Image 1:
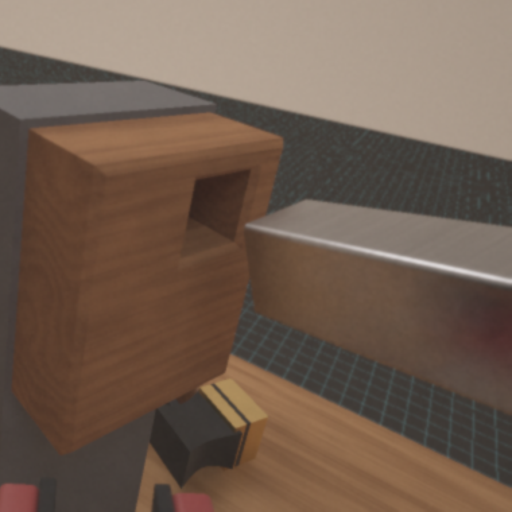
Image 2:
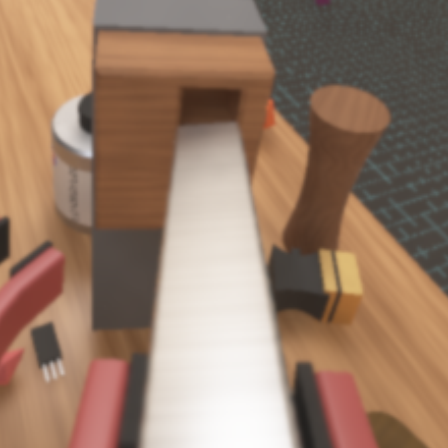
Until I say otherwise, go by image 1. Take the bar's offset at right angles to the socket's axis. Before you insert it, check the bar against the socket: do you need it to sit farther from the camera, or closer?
Farther

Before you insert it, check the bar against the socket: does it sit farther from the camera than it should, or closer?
Closer

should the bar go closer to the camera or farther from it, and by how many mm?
farther from the camera, 2 mm

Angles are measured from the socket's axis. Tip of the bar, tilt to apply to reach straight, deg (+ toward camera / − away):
15°

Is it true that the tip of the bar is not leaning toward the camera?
Yes

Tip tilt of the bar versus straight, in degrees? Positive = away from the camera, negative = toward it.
+15°

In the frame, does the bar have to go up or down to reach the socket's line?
It has to go up in the frame.

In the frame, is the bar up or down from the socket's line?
It's down from the line in the frame.

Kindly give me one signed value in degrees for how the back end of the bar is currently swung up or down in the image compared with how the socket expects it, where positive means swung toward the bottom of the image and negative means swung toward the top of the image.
-11°

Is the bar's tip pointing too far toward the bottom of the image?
Yes

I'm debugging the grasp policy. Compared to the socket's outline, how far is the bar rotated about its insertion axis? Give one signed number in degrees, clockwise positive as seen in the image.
-9°

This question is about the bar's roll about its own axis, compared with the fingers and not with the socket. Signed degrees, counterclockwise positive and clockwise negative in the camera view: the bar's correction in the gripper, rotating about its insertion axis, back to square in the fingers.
-8°

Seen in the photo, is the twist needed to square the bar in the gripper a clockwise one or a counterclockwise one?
It's a clockwise twist.

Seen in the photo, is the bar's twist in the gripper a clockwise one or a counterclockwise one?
It's a counterclockwise twist.
